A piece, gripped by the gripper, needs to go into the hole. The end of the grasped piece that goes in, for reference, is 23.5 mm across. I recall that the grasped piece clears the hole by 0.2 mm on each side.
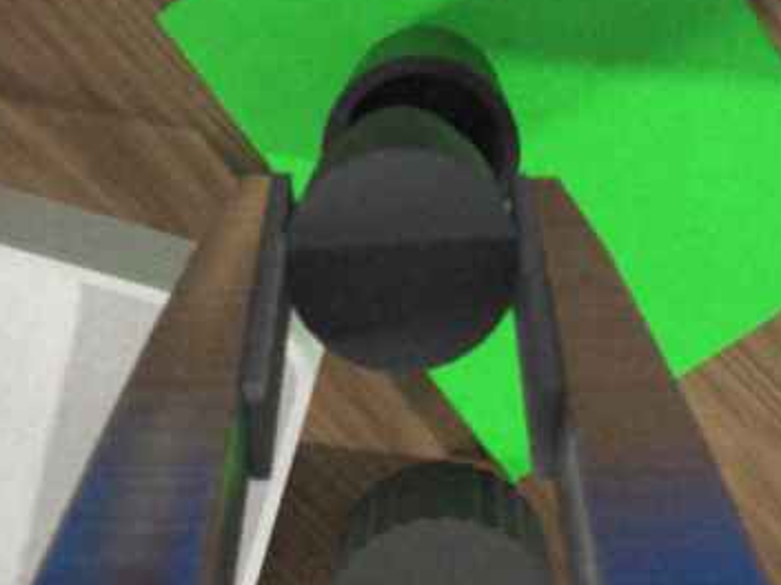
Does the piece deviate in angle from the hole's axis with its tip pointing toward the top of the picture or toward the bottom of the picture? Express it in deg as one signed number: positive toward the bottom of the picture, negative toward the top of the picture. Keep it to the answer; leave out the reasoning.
-3
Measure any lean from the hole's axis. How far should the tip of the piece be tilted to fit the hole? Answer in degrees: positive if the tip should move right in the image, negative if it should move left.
+2°
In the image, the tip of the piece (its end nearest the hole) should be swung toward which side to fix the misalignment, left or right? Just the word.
right
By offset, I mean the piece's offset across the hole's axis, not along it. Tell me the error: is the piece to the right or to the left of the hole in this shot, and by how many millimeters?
To the left, 2.4 millimeters
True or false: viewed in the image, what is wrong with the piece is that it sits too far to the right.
False
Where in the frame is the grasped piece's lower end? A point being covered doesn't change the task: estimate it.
(401, 171)
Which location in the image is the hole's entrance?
(420, 155)
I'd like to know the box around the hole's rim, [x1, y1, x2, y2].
[337, 73, 503, 235]
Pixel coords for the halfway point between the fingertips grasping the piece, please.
(401, 214)
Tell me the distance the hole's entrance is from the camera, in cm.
16.9 cm
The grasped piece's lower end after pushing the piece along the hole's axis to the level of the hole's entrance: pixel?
(404, 155)
